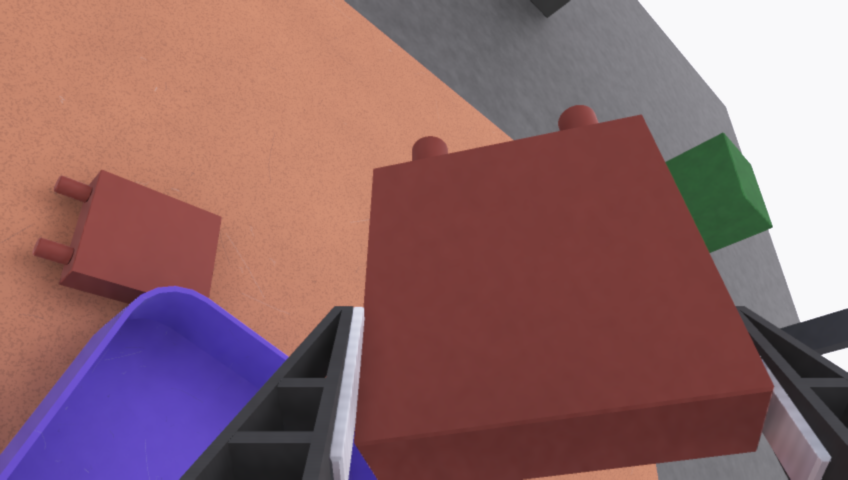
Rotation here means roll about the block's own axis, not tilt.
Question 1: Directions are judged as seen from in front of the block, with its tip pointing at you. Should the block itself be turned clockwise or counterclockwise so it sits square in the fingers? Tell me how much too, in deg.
counterclockwise, 13°
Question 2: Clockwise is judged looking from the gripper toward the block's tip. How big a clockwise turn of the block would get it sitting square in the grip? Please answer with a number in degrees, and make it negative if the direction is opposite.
13
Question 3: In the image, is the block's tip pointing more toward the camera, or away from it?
away
